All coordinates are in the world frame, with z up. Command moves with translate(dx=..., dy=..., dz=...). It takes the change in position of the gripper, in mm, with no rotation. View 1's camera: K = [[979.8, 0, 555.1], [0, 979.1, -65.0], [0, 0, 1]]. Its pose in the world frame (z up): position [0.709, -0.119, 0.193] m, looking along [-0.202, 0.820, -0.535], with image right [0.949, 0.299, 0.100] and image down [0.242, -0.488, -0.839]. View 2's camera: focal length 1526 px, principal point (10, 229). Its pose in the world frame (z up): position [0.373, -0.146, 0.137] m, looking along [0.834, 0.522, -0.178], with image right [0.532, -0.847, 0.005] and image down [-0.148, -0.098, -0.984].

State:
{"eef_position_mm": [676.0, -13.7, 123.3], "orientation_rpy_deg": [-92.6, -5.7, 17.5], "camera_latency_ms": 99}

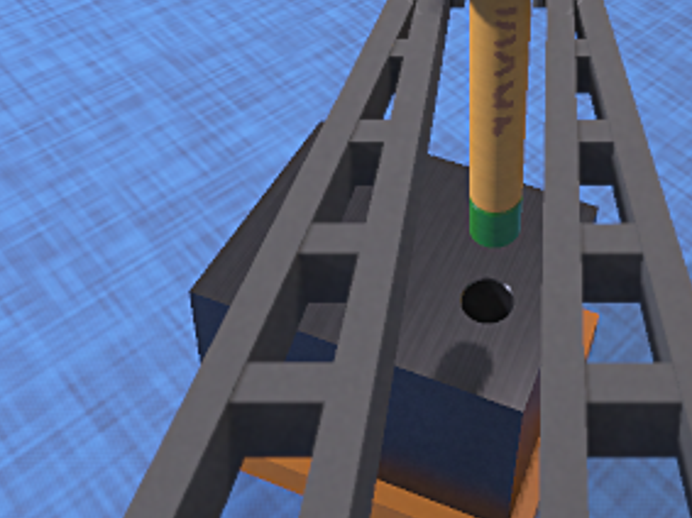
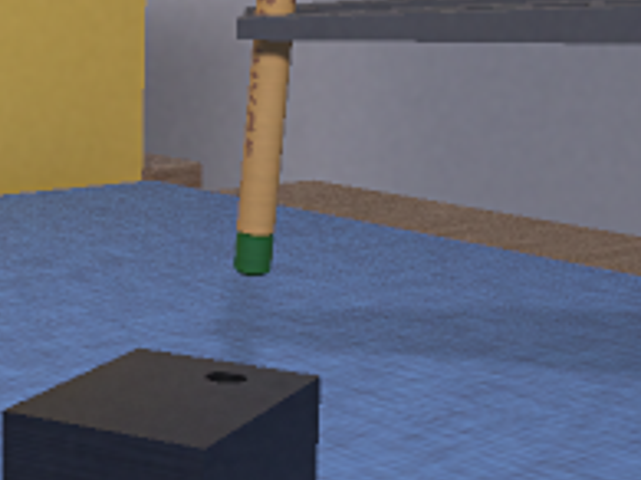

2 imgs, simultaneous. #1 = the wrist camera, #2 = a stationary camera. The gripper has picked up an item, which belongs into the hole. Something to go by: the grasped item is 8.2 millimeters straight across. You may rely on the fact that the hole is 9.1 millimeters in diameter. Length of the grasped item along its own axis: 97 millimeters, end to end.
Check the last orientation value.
[-92.6, -5.7, 17.5]

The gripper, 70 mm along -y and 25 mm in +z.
translate(dx=0.0, dy=-70.0, dz=25.0)
